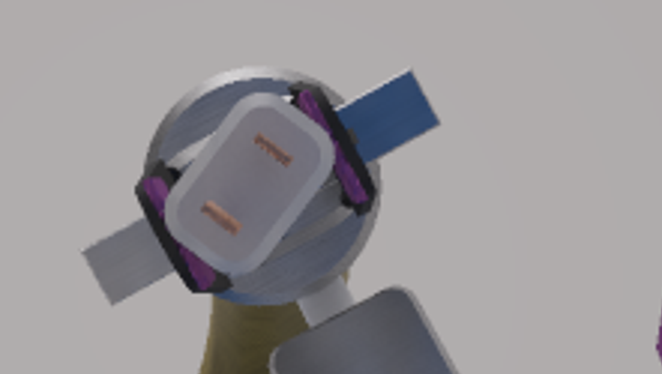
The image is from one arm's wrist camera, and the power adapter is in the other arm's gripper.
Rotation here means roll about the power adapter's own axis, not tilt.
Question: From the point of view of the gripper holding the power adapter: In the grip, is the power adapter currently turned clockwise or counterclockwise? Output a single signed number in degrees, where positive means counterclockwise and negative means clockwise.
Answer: -24
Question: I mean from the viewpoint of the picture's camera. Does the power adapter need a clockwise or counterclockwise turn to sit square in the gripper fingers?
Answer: clockwise
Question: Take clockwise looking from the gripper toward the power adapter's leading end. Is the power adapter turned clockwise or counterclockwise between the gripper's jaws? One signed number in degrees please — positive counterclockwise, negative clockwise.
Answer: -24
